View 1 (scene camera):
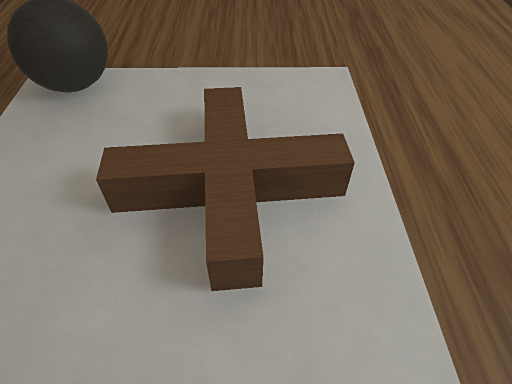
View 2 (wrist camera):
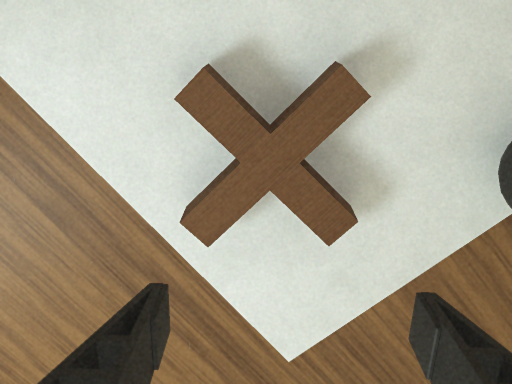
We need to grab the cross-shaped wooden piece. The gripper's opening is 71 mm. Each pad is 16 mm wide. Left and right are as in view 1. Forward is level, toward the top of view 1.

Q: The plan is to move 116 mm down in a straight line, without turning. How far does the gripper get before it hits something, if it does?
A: All the way
